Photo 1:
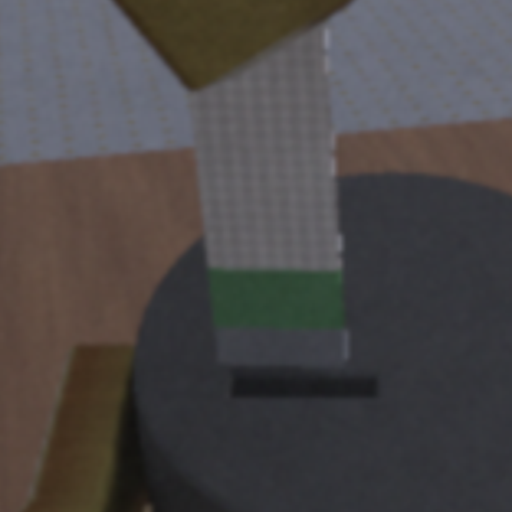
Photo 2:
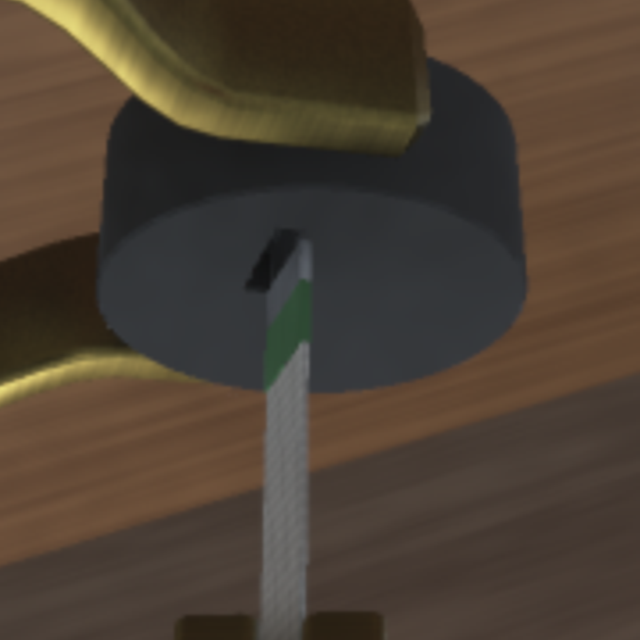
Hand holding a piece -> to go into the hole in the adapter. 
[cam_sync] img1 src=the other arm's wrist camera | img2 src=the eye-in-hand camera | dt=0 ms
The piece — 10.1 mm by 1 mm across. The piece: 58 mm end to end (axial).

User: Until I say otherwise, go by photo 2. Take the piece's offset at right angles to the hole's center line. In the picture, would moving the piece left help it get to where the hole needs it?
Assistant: Yes
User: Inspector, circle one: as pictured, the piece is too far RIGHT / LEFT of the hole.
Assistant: Right
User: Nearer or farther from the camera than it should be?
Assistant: nearer
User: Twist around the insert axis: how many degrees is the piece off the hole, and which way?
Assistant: 3°, clockwise
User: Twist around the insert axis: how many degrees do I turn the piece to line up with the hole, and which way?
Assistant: 3°, counterclockwise
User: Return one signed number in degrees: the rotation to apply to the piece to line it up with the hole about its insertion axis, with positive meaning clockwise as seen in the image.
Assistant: -3
